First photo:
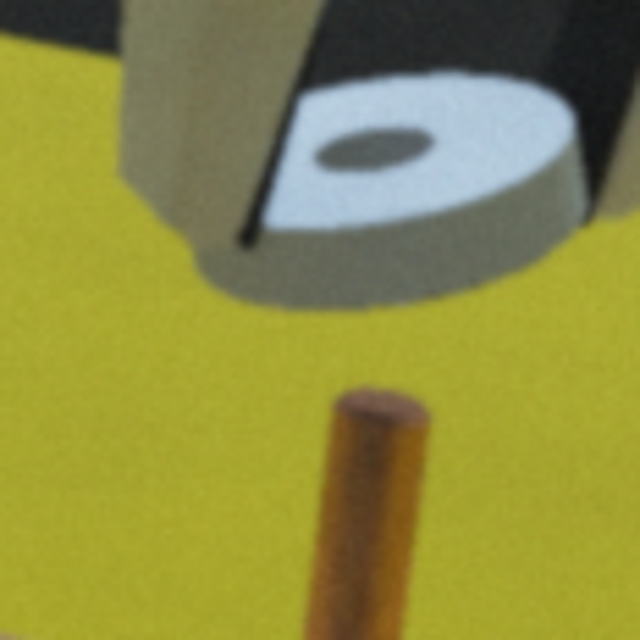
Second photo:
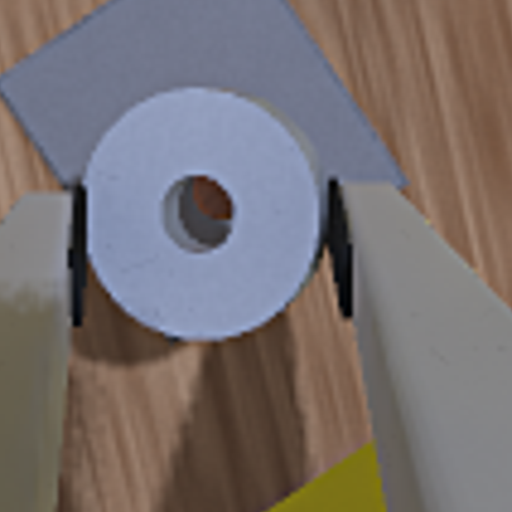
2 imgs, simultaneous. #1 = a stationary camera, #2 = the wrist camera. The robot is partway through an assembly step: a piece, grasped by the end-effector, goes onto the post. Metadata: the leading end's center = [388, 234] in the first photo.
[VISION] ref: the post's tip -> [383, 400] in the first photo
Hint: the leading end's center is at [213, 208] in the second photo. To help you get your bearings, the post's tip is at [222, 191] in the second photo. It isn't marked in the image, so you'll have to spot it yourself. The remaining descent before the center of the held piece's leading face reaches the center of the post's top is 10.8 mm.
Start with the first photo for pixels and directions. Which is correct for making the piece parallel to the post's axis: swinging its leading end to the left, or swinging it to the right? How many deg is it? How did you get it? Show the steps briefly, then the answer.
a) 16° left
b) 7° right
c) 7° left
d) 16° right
Leading end at [388, 234]
10 mm back along its center line: [361, 84]
If it were straight, that would be at [408, 78]
The difference has a component of 45.9 px to the left
At about 16.83 px/mm, that's 45.9 / 16.83 = 2.7 mm
Its tail end leans asin(2.7 / 10) = 16° that way, so its leading end points to the right
So: a

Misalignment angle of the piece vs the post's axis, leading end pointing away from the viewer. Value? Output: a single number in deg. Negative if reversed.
+7
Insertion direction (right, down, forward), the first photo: [-0.05, 0.97, 0.25]
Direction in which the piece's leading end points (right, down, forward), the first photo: [0.24, 0.93, 0.28]
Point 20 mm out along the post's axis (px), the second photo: [226, 225]
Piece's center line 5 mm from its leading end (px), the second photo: [199, 213]
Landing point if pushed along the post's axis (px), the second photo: [211, 191]
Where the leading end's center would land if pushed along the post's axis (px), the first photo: [367, 401]

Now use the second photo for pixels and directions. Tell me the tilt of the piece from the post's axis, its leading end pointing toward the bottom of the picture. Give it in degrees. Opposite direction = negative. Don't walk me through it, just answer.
+4

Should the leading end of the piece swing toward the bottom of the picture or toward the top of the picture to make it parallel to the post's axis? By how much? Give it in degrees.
Up, 4°
